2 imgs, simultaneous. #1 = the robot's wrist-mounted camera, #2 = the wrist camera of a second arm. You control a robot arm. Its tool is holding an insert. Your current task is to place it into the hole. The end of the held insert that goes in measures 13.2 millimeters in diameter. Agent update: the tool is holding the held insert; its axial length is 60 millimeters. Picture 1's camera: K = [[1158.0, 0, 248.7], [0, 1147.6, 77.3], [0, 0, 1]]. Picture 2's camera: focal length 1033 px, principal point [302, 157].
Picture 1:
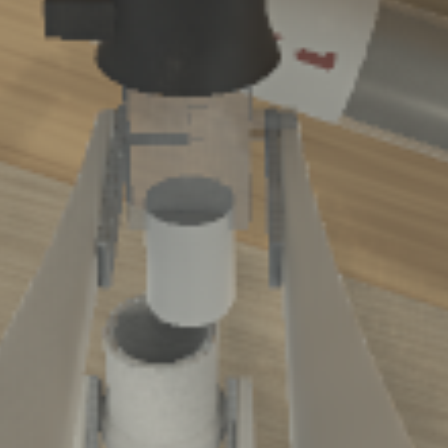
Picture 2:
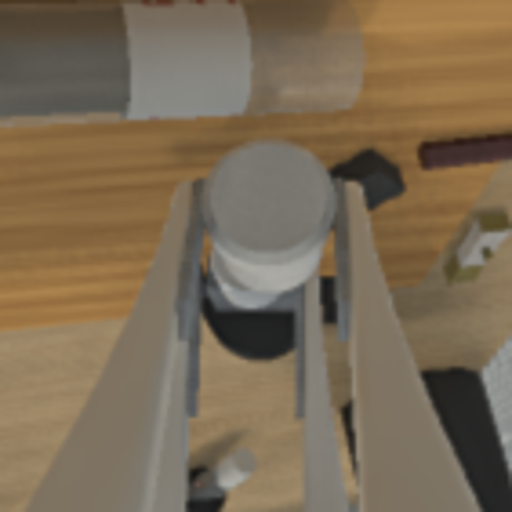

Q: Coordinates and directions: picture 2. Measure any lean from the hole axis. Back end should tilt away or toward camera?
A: toward

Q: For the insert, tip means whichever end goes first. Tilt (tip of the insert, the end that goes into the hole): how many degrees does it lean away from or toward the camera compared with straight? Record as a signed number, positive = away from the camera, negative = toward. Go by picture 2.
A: -5°

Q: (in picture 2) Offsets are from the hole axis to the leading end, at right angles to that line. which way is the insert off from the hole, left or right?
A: left

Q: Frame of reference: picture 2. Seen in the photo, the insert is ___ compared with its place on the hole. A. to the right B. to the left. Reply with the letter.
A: B

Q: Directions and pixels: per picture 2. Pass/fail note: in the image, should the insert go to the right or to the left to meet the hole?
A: To the right
